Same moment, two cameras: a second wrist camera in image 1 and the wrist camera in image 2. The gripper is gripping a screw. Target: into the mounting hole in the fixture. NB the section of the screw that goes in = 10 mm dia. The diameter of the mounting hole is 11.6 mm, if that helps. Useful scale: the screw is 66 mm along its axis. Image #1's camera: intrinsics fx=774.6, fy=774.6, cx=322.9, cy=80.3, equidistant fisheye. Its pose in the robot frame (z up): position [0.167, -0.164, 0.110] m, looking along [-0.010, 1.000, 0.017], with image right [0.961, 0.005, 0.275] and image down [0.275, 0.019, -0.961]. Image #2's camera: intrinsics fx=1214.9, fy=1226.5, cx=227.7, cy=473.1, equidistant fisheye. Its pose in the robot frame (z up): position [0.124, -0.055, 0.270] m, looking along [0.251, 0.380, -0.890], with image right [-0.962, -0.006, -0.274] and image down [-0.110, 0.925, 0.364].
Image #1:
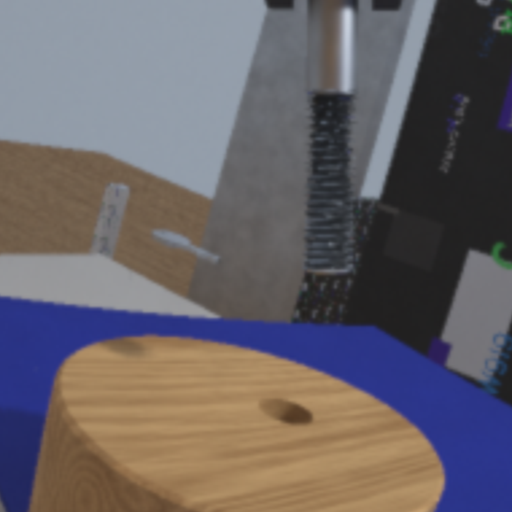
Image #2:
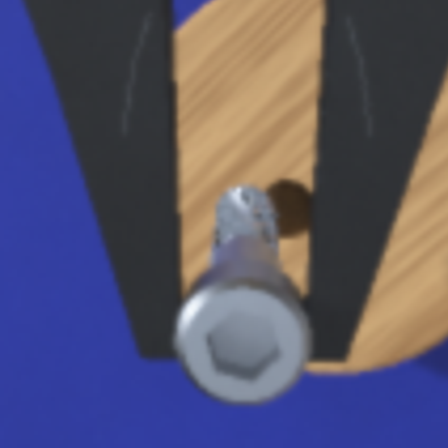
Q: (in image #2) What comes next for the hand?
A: Tilt the screw's tail end 15° to the left and 3° toward the top of the picture, pivoting on its tip. Move the screw 4.8 mm toward the bottom of the picture. Then push it straight in.
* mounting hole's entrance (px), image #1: (286, 411)
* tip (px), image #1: (328, 269)
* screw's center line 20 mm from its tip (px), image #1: (330, 164)
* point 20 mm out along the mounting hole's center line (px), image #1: (312, 323)
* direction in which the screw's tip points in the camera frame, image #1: [-0.02, 1.00, -0.07]
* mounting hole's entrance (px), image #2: (287, 209)
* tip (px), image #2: (245, 213)
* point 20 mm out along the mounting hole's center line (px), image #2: (261, 228)
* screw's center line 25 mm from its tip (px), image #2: (245, 252)
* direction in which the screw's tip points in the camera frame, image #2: [0.02, -0.43, 0.90]
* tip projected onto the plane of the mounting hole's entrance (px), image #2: (290, 184)
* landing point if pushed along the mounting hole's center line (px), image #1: (282, 420)
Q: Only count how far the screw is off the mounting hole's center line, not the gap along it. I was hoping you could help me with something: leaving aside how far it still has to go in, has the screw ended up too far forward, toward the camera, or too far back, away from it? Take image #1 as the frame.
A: forward
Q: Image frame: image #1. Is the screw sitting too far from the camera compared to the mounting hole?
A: No
